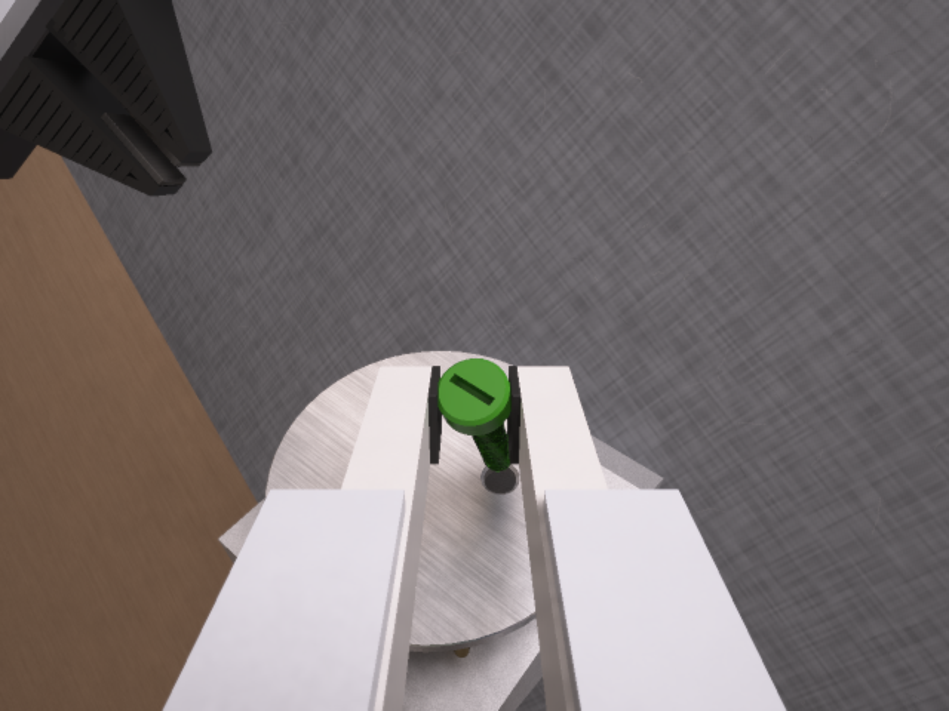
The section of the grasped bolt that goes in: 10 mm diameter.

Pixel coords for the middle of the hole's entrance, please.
(500, 477)

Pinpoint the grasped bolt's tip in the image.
(498, 457)

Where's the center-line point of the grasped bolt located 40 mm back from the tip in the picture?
(477, 404)

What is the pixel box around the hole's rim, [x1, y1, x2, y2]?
[483, 463, 516, 491]

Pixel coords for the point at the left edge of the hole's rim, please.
(483, 476)

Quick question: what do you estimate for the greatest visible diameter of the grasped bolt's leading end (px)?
30 px

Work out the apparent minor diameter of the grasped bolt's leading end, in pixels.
28 px

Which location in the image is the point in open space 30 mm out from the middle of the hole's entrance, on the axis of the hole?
(503, 423)

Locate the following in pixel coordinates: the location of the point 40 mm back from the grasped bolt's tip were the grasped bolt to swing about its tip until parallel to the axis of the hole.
(502, 375)

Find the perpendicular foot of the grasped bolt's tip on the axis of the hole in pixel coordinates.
(501, 458)

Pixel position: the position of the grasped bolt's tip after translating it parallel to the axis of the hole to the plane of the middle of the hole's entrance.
(497, 476)

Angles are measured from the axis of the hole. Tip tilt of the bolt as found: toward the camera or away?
As found, the tip is tilted 13° away from the camera.

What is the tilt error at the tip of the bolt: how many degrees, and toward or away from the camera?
13° away from the camera

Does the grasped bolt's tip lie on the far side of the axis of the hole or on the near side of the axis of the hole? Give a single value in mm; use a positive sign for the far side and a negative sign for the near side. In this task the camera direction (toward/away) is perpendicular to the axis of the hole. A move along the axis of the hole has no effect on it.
0.4

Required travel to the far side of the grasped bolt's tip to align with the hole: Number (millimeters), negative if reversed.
-0.4

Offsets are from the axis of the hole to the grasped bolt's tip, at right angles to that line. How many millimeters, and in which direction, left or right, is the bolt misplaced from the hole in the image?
0.9 mm, left

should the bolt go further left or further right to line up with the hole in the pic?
further right

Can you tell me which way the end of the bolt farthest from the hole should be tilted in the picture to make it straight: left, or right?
Right

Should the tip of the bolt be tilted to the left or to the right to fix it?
The tip should be tilted to the left.
